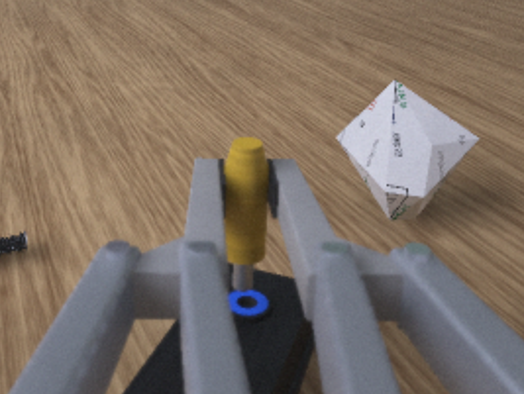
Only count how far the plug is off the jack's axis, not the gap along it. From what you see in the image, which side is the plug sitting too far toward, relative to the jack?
The left
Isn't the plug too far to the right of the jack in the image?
No
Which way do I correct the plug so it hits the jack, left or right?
right
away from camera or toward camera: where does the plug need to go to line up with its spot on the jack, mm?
away from camera, 4.6 mm
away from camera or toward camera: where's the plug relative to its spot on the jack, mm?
toward camera, 4.6 mm
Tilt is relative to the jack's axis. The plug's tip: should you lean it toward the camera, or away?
toward
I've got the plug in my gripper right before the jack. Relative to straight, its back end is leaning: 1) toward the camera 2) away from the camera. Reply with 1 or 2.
1
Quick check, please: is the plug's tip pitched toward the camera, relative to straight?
No
